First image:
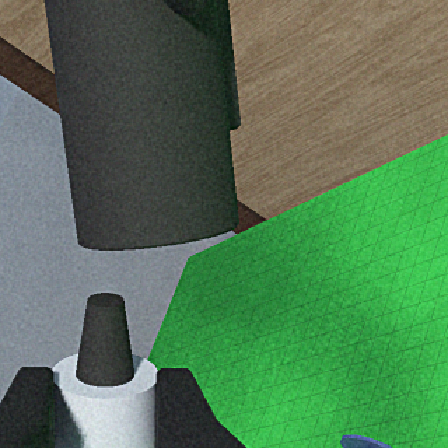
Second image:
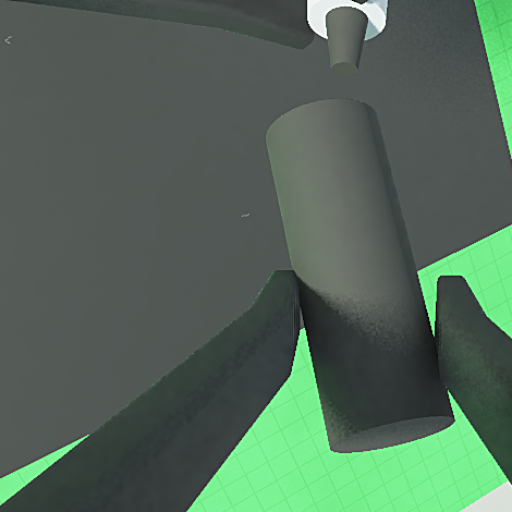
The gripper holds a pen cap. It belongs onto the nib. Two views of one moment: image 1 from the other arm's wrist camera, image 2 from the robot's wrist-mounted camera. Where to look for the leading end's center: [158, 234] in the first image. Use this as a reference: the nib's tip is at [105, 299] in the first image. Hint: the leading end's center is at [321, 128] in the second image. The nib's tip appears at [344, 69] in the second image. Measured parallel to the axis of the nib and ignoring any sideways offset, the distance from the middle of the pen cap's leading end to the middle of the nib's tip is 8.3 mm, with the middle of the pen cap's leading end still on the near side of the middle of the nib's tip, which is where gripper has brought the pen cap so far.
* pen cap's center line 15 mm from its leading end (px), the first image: [142, 105]
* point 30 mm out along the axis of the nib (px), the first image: [107, 48]
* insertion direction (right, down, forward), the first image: [-0.01, 0.90, 0.43]
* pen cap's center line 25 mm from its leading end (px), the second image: [353, 264]
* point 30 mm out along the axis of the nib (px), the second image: [337, 236]
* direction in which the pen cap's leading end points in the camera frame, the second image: [-0.22, -0.92, 0.34]
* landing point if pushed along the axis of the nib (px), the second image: [324, 85]
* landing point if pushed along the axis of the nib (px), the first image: [156, 299]
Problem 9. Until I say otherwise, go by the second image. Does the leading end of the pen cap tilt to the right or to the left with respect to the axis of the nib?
left
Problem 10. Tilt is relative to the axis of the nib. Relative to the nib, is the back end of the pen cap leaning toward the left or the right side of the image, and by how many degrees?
Toward the right side, 14 degrees
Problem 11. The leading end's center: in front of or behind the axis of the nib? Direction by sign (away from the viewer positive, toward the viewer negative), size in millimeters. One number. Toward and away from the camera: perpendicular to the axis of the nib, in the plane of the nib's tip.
5.2
